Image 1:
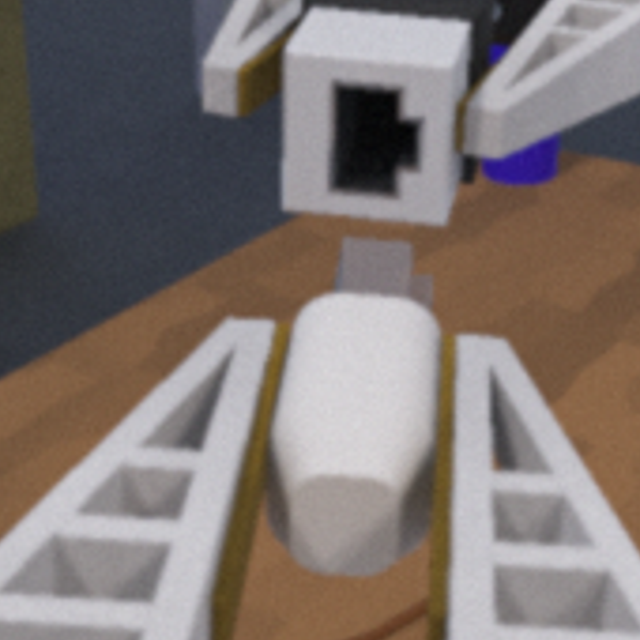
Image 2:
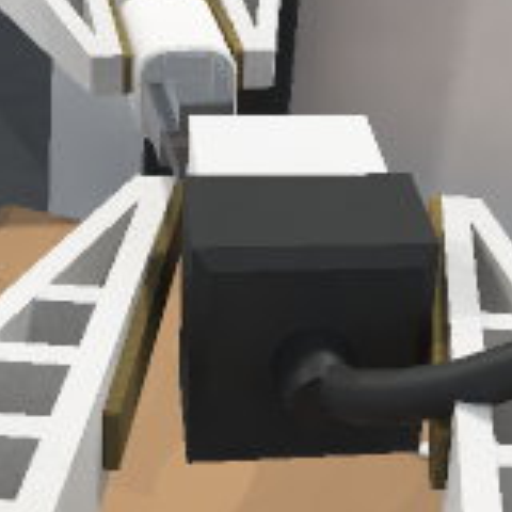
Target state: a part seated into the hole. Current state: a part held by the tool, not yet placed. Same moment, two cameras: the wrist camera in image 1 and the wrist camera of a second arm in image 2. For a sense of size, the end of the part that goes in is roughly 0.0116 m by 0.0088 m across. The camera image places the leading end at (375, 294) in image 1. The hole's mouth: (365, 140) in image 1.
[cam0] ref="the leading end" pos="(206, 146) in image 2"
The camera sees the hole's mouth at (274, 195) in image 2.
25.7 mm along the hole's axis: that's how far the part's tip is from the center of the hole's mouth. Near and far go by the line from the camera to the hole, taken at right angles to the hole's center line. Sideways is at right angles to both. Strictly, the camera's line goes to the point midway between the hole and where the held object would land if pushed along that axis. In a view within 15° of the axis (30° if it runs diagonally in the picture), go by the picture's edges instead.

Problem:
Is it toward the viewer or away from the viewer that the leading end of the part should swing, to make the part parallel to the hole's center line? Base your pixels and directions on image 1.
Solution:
toward

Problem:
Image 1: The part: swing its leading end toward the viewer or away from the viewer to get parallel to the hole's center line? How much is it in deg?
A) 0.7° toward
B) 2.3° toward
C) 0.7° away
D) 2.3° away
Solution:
B

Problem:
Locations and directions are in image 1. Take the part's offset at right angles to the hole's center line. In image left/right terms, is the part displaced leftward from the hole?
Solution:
No

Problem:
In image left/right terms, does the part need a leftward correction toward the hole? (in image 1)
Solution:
Yes

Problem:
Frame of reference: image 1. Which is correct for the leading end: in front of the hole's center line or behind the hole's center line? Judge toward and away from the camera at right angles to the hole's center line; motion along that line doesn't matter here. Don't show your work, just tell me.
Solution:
behind

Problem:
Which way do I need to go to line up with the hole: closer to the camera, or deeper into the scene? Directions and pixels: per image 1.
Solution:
Closer to the camera.

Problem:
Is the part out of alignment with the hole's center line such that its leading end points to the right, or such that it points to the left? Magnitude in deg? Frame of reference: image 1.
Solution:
5.2° left

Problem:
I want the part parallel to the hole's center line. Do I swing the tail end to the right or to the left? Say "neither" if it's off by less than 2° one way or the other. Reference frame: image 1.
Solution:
left
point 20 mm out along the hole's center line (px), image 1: (333, 209)
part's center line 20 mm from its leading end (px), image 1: (362, 390)
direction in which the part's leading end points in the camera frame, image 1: [-0.02, -0.42, 0.91]
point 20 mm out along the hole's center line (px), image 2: (256, 119)
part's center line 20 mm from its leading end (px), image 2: (181, 82)
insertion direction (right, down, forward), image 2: [0.20, 0.42, -0.88]
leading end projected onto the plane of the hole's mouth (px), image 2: (222, 246)
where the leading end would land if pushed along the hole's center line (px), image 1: (411, 196)
